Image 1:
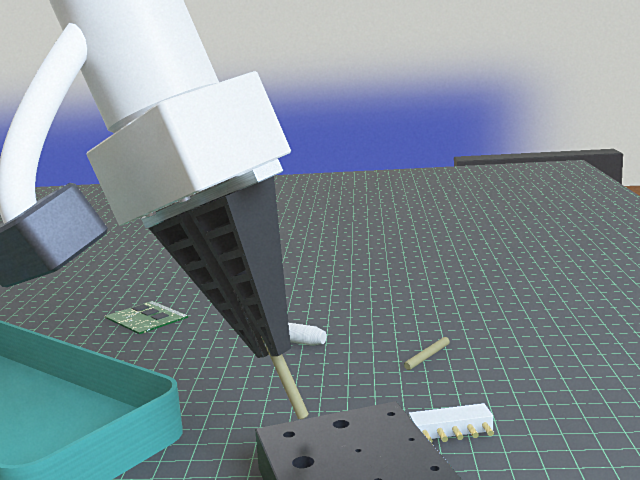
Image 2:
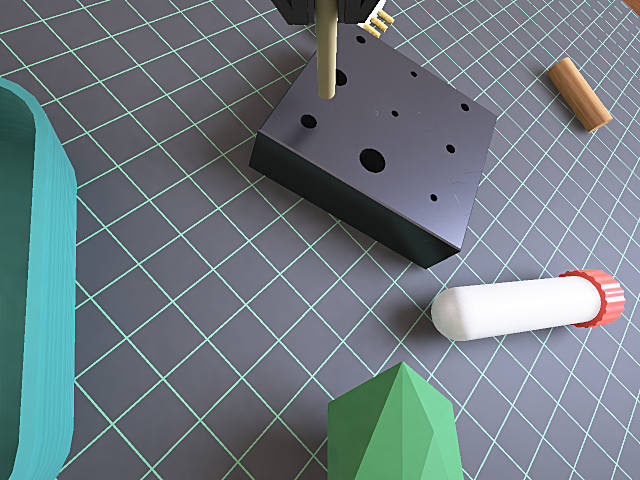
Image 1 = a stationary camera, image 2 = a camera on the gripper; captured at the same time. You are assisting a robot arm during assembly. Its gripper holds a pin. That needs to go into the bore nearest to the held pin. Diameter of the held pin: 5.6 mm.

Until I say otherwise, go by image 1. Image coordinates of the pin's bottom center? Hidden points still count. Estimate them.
[303, 417]
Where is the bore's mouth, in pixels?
[289, 434]
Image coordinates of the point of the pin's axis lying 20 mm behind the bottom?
[286, 379]
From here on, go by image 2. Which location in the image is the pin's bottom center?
[326, 93]
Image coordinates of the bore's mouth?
[308, 121]
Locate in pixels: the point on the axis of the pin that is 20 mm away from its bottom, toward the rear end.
[326, 50]
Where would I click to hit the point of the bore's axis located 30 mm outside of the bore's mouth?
[340, 51]
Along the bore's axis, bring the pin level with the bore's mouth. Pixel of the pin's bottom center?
[319, 108]
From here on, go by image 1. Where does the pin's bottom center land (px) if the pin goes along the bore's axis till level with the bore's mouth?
[304, 432]
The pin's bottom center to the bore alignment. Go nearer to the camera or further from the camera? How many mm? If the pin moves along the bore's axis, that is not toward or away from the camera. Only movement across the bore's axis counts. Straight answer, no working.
0.9 mm nearer
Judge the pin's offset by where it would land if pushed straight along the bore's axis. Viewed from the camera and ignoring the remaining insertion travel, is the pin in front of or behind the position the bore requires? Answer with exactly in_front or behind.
behind
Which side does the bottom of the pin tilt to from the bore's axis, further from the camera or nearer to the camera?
nearer
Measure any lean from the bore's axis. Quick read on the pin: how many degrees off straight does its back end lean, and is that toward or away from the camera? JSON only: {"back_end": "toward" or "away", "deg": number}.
{"back_end": "away", "deg": 10}
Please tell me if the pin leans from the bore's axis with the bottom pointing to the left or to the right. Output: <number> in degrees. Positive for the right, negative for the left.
19
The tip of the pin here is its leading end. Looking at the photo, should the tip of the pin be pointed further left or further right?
It should be pointed further left.
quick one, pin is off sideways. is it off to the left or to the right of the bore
to the right
